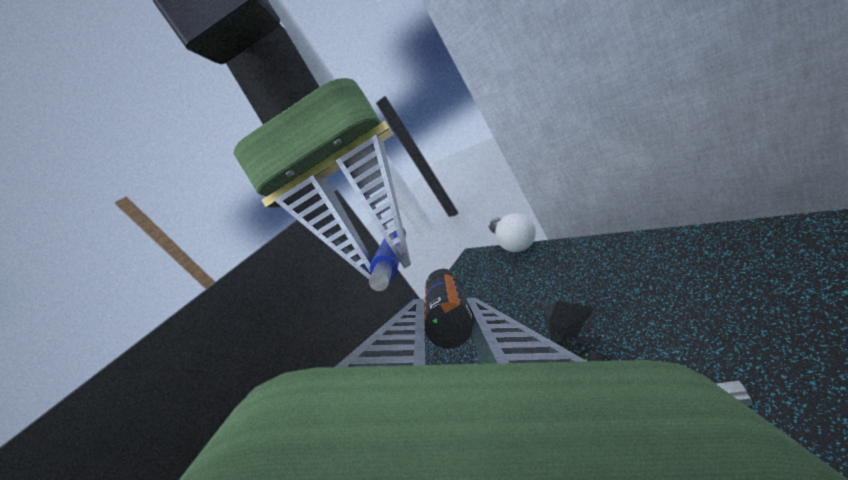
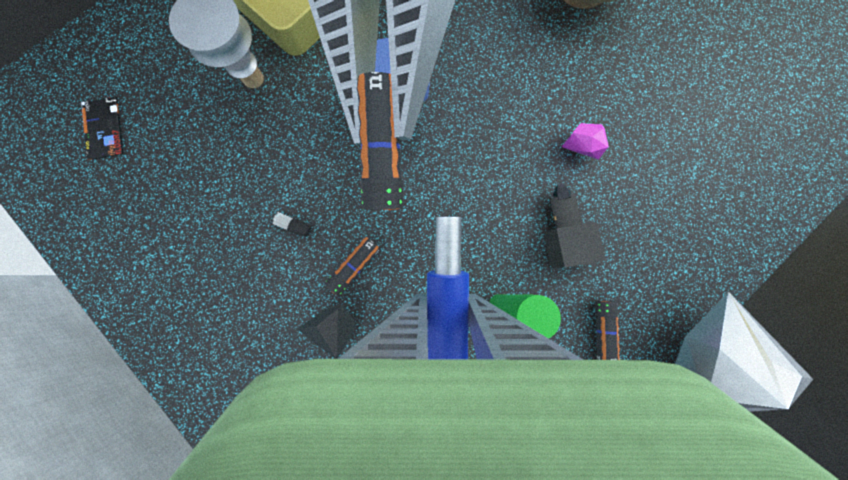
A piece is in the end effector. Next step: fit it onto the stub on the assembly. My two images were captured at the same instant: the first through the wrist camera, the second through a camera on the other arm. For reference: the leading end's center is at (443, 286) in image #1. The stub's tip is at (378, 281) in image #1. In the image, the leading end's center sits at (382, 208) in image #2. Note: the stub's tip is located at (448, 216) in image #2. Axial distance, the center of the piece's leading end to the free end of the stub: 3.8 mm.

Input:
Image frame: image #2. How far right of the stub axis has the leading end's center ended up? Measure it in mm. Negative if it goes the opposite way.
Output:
-28

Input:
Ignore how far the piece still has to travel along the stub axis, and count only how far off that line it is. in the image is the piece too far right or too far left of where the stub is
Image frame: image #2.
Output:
too far left

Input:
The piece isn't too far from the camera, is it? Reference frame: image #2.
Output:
Yes, it is.

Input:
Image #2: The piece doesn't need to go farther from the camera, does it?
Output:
No, it doesn't.

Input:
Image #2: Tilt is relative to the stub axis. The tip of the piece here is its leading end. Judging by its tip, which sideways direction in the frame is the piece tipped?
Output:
Right

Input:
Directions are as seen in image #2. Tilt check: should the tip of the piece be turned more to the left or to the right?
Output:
left

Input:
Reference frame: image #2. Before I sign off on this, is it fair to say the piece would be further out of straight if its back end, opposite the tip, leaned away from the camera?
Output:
No

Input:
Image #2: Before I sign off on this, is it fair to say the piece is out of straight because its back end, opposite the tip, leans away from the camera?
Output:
No
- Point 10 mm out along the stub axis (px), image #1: (376, 288)
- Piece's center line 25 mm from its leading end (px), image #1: (445, 300)
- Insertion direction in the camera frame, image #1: [-0.02, -0.20, 0.98]
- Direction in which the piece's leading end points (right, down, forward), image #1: [0.02, -0.10, 0.99]
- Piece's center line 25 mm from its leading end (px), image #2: (380, 152)
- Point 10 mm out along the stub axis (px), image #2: (448, 191)
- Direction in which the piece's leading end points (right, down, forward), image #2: [0.02, 0.99, 0.16]
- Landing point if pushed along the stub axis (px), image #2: (382, 216)
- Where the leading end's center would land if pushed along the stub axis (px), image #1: (442, 283)

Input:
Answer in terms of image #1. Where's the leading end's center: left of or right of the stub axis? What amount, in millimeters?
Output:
34 mm right

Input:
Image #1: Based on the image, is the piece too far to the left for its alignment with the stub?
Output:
No
